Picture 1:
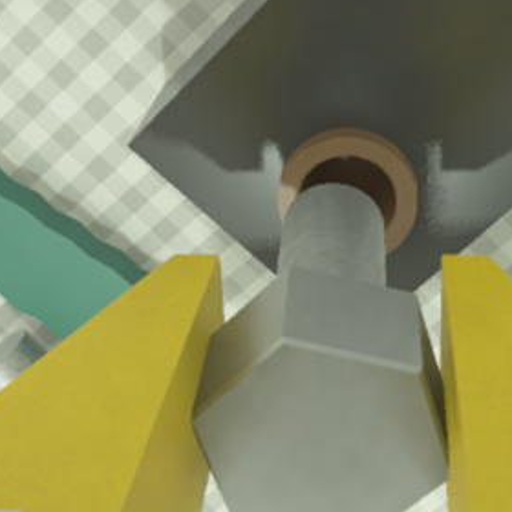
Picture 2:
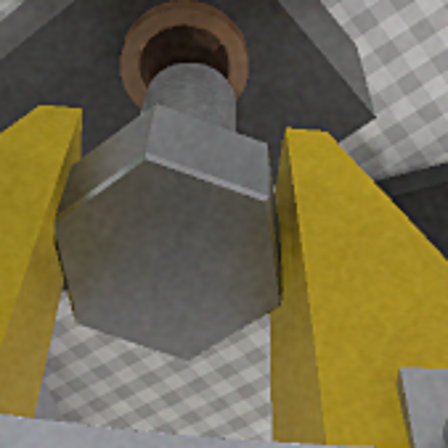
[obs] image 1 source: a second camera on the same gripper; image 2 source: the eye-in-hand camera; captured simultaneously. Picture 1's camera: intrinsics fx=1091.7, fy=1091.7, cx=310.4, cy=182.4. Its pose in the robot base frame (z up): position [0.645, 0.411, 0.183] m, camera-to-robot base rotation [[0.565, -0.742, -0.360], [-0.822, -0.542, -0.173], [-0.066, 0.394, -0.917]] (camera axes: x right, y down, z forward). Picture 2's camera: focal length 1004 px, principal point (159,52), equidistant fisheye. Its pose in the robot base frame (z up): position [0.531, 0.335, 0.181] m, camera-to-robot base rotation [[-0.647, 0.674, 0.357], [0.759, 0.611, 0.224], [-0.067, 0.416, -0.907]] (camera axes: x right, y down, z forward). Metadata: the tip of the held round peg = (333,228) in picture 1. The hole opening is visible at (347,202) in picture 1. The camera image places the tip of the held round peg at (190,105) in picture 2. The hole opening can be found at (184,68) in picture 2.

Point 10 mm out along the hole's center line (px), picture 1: (344,231)
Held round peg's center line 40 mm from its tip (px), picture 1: (324,413)
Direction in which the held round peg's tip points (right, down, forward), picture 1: [0.04, -0.46, 0.89]
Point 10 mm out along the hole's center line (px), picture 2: (181,96)
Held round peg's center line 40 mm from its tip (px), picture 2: (171,240)
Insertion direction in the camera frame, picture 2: [0.07, -0.42, 0.91]
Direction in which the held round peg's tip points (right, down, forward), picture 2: [0.08, -0.35, 0.93]
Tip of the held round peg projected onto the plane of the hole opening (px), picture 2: (192,74)
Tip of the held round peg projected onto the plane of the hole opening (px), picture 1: (336,196)
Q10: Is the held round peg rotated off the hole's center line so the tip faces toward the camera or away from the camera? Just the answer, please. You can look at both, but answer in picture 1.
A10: Toward
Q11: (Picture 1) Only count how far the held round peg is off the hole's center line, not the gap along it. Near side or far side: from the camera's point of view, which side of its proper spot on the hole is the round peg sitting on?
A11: Near side
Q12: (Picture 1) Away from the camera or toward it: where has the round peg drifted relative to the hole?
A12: Toward it
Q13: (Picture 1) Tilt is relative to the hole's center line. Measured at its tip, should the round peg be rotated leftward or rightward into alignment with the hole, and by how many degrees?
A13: Rightward, 2°
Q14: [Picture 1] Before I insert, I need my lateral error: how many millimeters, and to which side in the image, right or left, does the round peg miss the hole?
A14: 1.6 mm, left
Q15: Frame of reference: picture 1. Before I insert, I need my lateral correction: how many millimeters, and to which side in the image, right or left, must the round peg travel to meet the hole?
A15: 1.6 mm, right
